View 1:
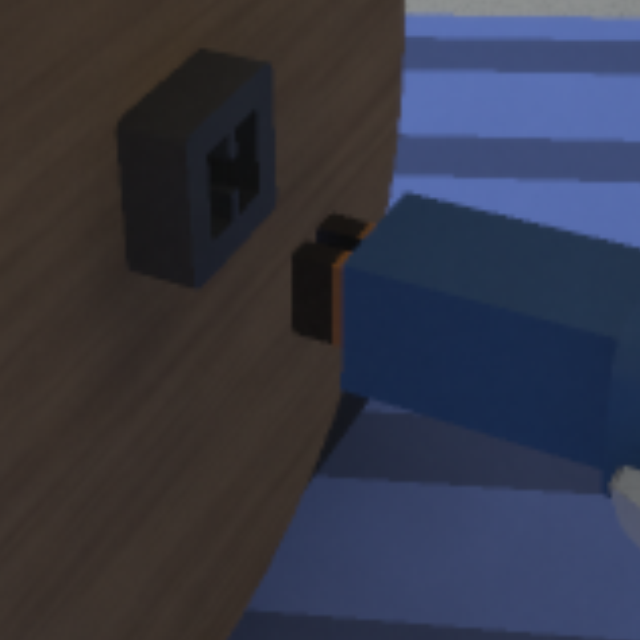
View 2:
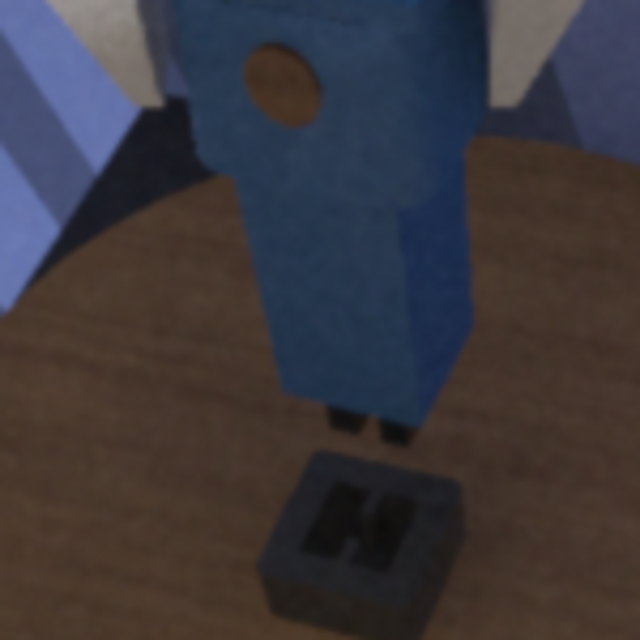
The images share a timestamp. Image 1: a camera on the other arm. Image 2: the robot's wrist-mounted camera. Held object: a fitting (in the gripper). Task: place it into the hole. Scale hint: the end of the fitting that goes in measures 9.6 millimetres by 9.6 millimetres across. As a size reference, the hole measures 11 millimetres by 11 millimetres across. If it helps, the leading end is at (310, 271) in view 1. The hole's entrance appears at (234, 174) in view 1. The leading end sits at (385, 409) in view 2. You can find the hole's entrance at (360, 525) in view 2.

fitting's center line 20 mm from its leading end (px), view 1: (489, 320)
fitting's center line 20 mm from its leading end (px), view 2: (365, 262)
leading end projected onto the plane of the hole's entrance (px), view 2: (393, 465)
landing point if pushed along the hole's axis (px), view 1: (235, 251)

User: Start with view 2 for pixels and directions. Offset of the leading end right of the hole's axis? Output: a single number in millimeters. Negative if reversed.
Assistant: 5.0

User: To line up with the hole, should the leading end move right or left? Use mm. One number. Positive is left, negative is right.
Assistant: 5.0

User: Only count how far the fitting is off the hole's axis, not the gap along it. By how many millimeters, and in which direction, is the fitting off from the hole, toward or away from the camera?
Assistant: 8.1 mm away from the camera

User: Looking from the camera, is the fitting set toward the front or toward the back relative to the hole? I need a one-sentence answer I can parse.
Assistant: It is set toward the back.

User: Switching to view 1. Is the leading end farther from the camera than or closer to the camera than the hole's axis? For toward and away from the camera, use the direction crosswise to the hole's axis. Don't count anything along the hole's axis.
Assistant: farther
